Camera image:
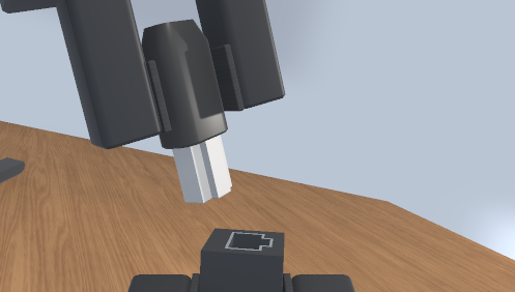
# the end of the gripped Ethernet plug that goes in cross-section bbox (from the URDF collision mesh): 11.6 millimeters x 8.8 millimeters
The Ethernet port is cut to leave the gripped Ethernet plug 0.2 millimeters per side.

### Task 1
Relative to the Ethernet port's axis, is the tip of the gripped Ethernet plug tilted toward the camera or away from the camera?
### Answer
away
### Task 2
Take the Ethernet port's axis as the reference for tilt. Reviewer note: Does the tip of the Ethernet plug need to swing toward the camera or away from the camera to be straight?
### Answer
The tip needs to swing 6° toward the camera.
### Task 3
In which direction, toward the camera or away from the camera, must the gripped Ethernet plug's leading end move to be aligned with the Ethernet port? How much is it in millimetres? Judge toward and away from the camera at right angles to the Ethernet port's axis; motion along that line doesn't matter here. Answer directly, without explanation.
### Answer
toward, 12 mm
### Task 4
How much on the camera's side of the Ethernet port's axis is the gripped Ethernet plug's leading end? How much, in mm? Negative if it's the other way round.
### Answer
-12
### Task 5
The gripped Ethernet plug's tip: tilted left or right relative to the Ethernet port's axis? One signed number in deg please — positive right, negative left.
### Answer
15
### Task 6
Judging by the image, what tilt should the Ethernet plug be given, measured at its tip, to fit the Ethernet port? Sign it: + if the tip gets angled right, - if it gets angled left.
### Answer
-15°
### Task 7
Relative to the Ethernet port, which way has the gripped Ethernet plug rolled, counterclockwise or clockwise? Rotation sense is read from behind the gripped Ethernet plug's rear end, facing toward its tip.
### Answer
clockwise
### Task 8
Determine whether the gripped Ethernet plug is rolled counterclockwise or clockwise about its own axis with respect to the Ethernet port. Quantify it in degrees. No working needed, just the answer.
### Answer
clockwise, 32°
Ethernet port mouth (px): (245, 241)
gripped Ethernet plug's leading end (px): (209, 194)
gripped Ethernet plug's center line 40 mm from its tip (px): (173, 44)
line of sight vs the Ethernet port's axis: 74°
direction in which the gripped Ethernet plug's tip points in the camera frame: [0.22, 0.97, 0.10]
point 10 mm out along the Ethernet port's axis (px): (247, 198)
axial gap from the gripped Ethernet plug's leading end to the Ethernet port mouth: 8 mm
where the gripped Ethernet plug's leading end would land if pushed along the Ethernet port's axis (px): (208, 226)
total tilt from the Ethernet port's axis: 16°
